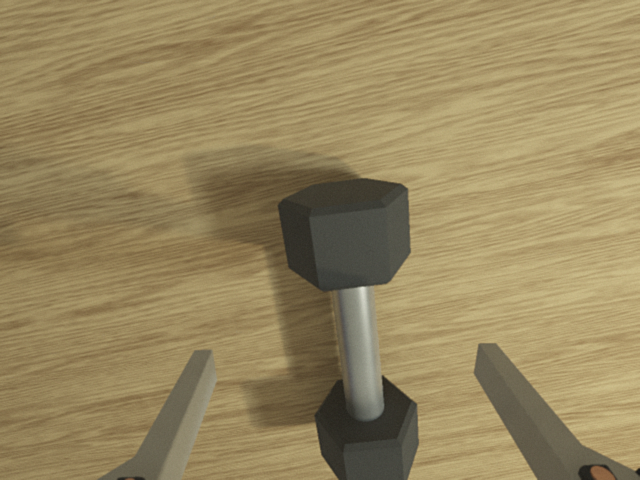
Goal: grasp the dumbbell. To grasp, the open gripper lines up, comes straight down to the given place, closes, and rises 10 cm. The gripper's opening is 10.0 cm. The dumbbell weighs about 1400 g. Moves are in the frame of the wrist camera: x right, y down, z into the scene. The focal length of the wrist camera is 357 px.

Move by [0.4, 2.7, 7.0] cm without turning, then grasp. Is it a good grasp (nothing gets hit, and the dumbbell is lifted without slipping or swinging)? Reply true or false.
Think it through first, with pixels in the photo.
Open fingertips: [256, 369] and [429, 364]
Their height above the table: 3.9 cm
Way in: clear.
The fingers overlap it by 0.2 cm from their tips.
They meet a corner or a slope.
That's too steep for friction to hold.
Answer: false
